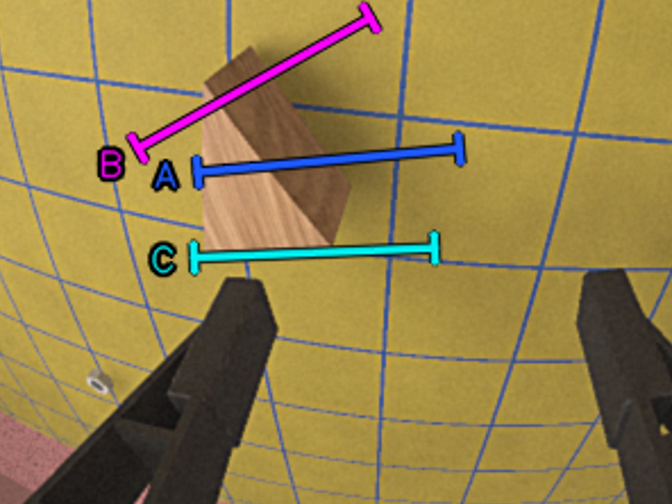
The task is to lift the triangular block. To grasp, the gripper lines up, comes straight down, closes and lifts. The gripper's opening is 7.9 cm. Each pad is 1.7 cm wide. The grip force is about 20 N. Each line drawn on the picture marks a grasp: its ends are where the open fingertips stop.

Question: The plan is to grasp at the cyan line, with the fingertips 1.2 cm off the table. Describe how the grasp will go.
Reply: The fingers miss it, and close on air.
